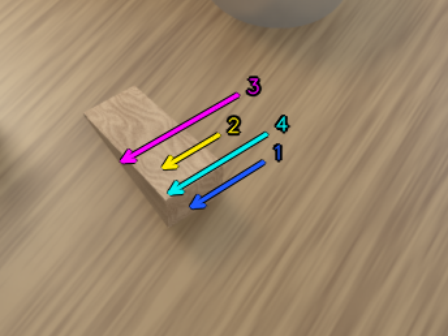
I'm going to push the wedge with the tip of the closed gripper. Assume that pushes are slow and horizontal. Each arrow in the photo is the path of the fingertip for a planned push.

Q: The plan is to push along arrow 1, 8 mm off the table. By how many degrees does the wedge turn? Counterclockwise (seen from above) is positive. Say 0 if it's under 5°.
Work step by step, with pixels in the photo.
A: The push goes from [262, 162] to [192, 206].
In the photo, it goes mostly left.
The center of mass is at [161, 159].
The push's line passes below the center of mass.
Pushing left, below the center of mass, turns it clockwise.
Answer: -23
